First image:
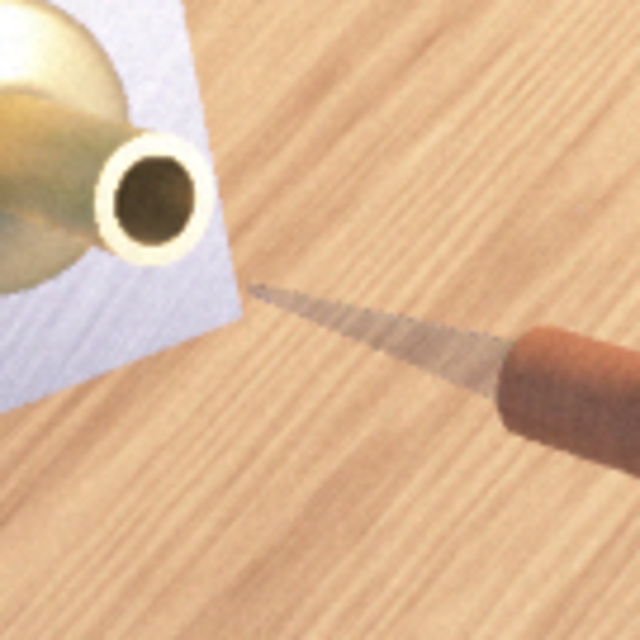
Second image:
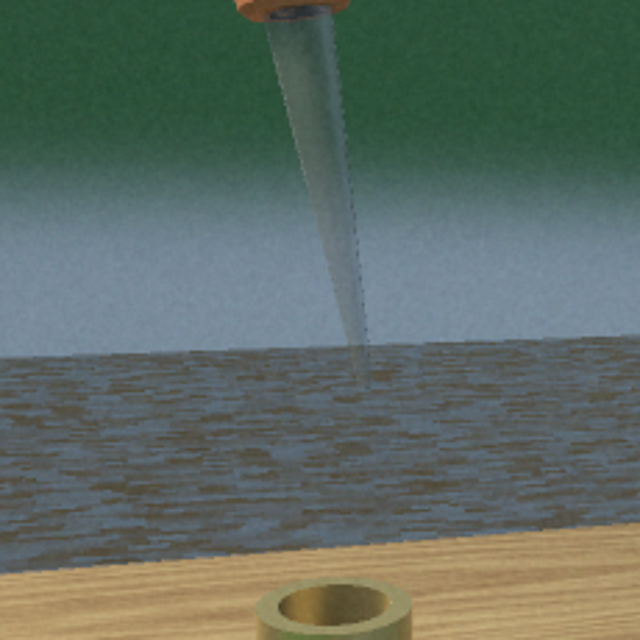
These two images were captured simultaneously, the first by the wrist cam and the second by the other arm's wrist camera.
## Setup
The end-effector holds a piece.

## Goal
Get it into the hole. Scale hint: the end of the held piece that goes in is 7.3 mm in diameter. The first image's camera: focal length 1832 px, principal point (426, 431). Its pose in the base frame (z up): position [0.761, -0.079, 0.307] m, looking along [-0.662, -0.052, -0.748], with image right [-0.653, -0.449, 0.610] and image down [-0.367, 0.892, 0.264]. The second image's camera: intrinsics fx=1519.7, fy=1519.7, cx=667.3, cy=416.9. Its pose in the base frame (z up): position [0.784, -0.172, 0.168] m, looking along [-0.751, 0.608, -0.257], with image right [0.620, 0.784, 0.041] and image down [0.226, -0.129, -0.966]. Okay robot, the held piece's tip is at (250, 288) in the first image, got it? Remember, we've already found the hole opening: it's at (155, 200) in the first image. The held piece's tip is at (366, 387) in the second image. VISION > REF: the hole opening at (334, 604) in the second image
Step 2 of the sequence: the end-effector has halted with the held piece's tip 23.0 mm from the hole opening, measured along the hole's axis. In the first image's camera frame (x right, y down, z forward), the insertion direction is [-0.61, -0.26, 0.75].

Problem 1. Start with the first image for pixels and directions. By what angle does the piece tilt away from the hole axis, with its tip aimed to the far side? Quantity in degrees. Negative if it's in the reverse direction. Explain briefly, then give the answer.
Tip at (250, 288)
50 mm back along its center line: (599, 402)
If it were straight, that would be at (525, 393)
The difference has a component of 83.3 px to the far side
At about 7.05 px/mm, that's 83.3 / 7.05 = 11.8 mm
Its back end leans asin(11.8 / 50) = 14° that way, so its tip points to the near side
Final answer: -14
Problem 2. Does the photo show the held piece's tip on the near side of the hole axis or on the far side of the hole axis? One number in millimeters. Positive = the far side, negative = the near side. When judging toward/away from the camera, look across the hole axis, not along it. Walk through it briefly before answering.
The first image: tip at (250, 288), hole at (155, 200)
The second image: tip at (366, 387), hole at (334, 604)
Let g be the gap along the axis, d the offset away from the first image's camera, and s the offset downward in the first image
s ≈ 6.2 mm
In the first image it looks 13.6 mm out along the axis: 0.52 g + 0.85 d - 0.02 s = 13.6
In the second image it looks 23.4 mm out along the axis: 0.93 g + 0.3 d + 0.22 s = 23.4
Solving: g = 23.0 mm, d = 2.1 mm
Final answer: 2.1
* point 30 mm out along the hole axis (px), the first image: (286, 245)
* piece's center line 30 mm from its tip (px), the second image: (315, 111)
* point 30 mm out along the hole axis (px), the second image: (330, 335)
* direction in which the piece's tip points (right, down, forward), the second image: [0.16, 0.98, 0.12]
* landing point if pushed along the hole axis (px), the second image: (368, 585)
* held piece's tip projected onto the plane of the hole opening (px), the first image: (153, 251)
